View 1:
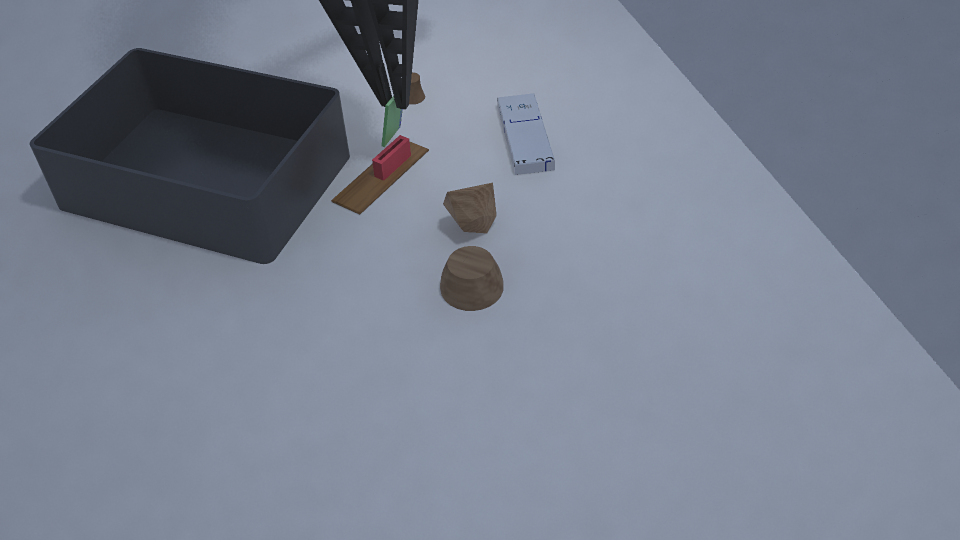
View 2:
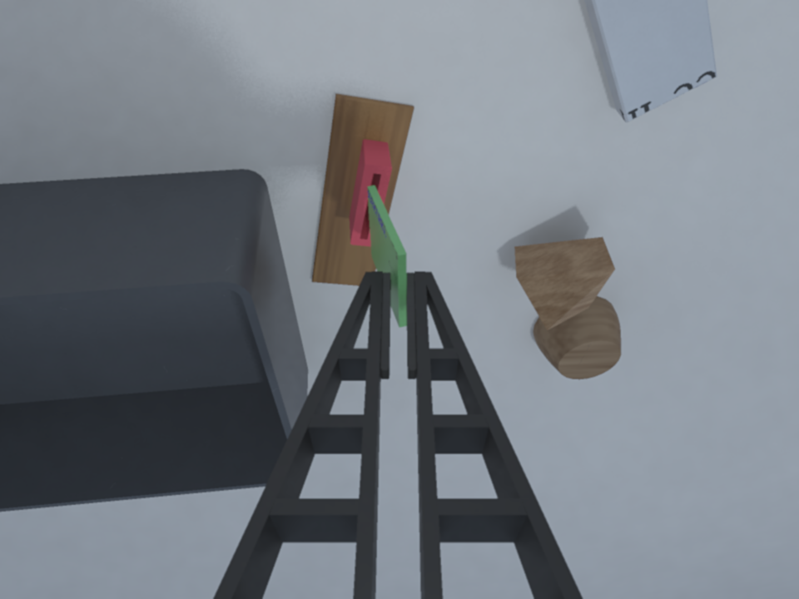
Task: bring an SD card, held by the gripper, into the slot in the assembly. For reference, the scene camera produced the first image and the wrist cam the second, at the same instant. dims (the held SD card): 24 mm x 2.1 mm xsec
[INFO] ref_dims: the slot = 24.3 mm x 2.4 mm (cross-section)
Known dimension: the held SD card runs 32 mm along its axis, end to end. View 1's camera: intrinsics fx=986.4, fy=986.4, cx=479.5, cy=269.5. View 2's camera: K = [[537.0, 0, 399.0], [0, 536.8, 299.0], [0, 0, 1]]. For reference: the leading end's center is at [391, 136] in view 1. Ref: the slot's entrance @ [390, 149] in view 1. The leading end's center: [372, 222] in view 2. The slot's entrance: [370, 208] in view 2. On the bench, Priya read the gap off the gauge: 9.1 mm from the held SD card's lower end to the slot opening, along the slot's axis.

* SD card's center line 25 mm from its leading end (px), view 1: [394, 104]
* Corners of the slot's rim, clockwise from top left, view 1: [377, 159], [400, 138], [403, 139], [380, 160]
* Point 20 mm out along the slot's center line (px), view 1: [387, 124]
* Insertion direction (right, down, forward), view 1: [0.04, 0.70, 0.72]
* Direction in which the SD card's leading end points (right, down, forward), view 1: [-0.15, 0.69, 0.71]
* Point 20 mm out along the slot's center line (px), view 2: [374, 251]
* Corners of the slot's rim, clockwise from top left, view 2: [372, 173], [381, 174], [367, 239], [359, 238]
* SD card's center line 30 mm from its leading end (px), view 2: [400, 287]
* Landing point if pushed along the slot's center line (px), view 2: [371, 203]
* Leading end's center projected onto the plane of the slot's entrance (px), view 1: [392, 147]
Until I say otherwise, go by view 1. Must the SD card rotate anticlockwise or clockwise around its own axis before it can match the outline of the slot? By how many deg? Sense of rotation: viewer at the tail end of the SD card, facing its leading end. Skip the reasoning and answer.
Clockwise, 12.0 degrees
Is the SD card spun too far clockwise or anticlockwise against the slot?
anticlockwise
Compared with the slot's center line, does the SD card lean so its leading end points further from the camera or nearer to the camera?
Further
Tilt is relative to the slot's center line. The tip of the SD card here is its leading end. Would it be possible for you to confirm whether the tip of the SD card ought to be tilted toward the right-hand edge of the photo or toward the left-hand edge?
It ought to be tilted toward the right-hand edge.
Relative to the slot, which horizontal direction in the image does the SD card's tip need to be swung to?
Right
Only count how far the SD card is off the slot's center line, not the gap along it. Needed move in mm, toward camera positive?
1.2 mm
